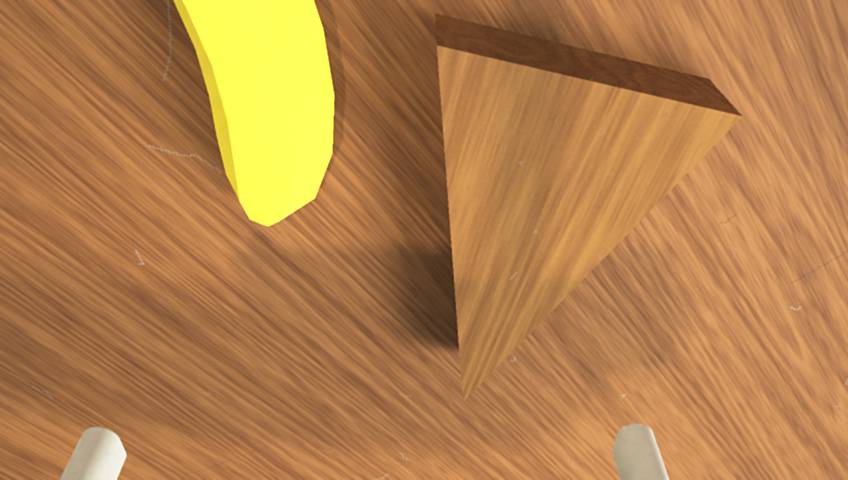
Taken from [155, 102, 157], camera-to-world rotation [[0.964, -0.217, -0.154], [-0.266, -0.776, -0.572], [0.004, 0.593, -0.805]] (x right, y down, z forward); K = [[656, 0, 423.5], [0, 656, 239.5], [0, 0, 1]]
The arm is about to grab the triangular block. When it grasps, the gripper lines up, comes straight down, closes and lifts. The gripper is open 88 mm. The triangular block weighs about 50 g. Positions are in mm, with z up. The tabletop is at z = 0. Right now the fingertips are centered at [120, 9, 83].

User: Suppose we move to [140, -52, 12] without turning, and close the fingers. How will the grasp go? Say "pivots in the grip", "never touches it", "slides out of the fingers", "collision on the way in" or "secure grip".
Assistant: secure grip
